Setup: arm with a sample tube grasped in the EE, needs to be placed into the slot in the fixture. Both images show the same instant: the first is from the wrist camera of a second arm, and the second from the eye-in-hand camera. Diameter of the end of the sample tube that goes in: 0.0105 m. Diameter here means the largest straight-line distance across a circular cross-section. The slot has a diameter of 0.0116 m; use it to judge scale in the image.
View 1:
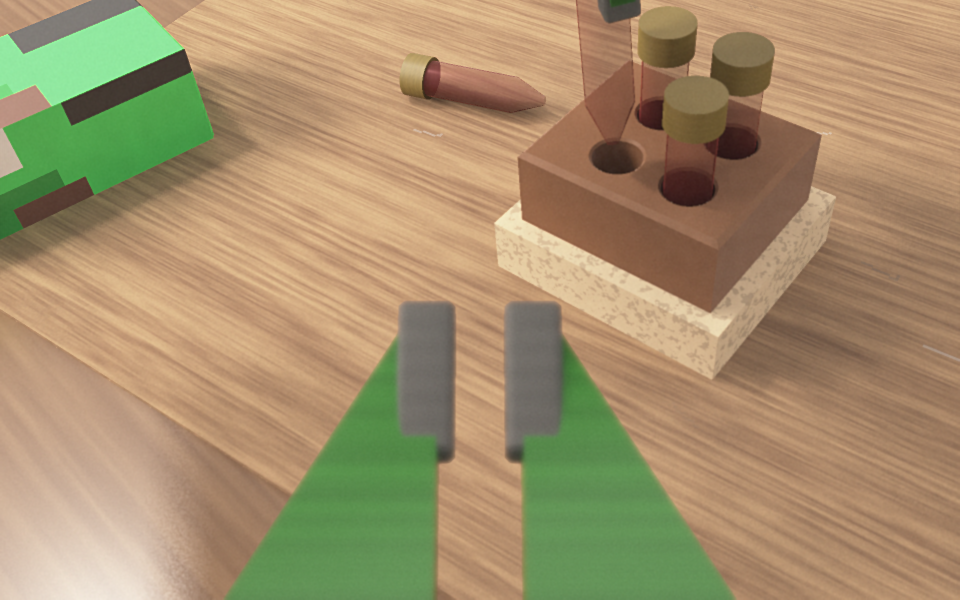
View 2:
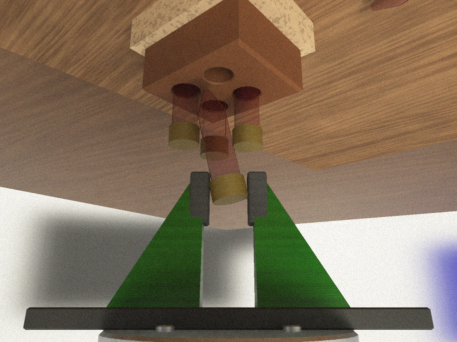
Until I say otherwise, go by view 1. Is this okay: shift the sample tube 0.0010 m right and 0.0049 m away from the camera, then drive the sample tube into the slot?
Not yet. Tilt the sample tube's rear end 4.7° right and 11.3° toward the camera, pivoting on its leading end. Then make that move, and push it straight in.
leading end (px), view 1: (612,142)
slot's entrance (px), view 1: (617,155)
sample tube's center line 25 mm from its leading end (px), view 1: (604,31)
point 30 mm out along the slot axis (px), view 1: (620,41)
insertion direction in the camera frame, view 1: [0.08, 0.67, 0.74]
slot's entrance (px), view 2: (218,76)
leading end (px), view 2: (206,90)
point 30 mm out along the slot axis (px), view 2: (217,148)
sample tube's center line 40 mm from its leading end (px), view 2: (228,191)
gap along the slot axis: 0.0078 m
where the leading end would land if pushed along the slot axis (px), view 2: (206,72)
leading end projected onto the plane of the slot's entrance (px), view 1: (612,169)
